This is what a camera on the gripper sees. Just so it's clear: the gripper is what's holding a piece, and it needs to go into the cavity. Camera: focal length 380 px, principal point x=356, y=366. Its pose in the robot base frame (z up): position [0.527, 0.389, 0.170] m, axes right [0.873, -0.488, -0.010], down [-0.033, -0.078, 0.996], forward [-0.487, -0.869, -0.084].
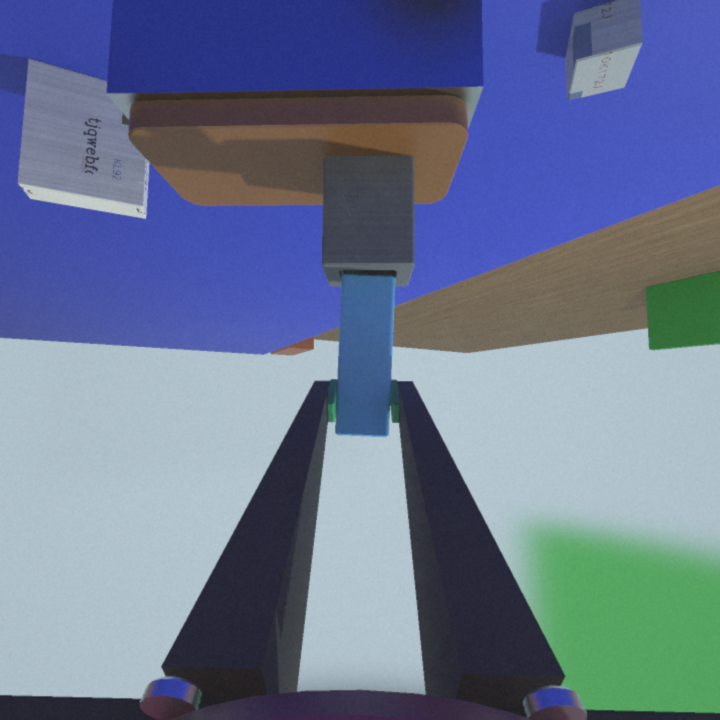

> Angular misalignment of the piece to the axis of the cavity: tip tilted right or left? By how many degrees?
2 degrees right
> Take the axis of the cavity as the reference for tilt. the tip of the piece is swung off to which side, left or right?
right
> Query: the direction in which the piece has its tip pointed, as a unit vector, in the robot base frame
[0.06, 0.04, -1.00]
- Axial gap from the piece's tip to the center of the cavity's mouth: 1 mm
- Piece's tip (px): x=368, y=279
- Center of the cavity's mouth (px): x=368, y=276
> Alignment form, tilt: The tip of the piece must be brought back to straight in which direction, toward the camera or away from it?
The tip must be brought back 4° away from the camera.
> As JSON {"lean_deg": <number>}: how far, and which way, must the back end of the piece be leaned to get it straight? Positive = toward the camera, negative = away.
{"lean_deg": 4}
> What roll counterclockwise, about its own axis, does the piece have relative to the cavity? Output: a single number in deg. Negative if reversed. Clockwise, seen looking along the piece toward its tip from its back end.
-1
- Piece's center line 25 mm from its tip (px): x=365, y=355
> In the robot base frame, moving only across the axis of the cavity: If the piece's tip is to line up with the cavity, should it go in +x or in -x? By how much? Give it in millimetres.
0 mm
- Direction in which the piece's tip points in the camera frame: [0.04, -1.00, 0.02]
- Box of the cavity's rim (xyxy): [338, 269, 397, 282]
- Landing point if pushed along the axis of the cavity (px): x=368, y=276
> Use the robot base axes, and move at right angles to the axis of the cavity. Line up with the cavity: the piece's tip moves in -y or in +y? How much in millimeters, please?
0 mm
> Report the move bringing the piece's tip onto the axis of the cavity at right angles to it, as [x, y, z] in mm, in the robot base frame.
[0.0, 0.2, 0.0]
